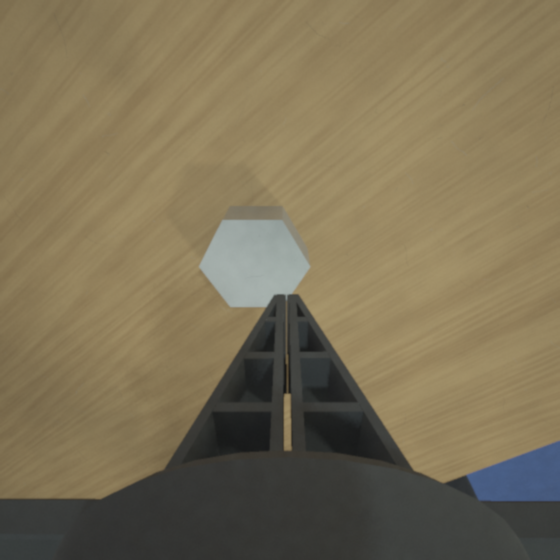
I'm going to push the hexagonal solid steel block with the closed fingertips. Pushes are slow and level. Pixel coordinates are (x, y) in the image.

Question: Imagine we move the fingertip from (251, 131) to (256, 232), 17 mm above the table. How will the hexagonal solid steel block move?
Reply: It slides along with almost no turn.
